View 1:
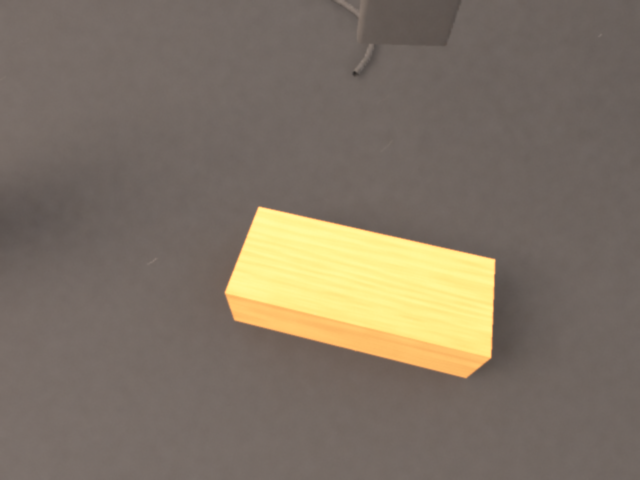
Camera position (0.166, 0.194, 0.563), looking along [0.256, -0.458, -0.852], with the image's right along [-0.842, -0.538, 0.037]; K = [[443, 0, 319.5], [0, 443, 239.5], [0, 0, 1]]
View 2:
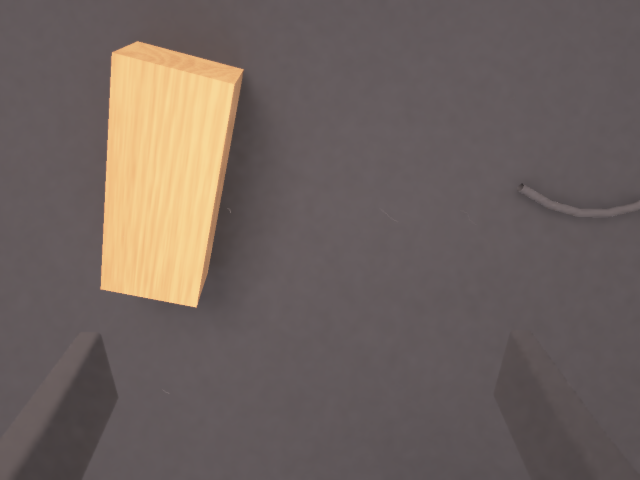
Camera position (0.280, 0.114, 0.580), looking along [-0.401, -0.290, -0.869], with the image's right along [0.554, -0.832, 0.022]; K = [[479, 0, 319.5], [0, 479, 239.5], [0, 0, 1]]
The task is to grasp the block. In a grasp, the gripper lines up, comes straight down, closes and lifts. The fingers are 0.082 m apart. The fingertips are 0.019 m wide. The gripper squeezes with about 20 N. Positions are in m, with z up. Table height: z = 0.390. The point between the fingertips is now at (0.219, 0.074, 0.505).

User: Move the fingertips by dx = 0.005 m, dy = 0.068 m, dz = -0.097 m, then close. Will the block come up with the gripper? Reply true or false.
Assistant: true

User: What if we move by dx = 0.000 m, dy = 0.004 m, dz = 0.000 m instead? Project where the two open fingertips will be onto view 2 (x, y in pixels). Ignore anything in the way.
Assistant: (89, 359) and (485, 356)

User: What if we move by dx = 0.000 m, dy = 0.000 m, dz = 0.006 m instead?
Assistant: (99, 390) and (511, 386)

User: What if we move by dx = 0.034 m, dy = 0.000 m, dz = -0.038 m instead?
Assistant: (217, 169) and (543, 170)

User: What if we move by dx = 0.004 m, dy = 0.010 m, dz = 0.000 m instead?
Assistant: (69, 333) and (479, 331)

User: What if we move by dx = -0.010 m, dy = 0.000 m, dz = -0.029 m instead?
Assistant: (134, 312) and (436, 311)

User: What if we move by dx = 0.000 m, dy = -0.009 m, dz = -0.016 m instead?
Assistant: (169, 335) and (505, 333)

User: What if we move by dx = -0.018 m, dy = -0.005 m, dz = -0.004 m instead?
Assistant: (108, 413) and (458, 410)
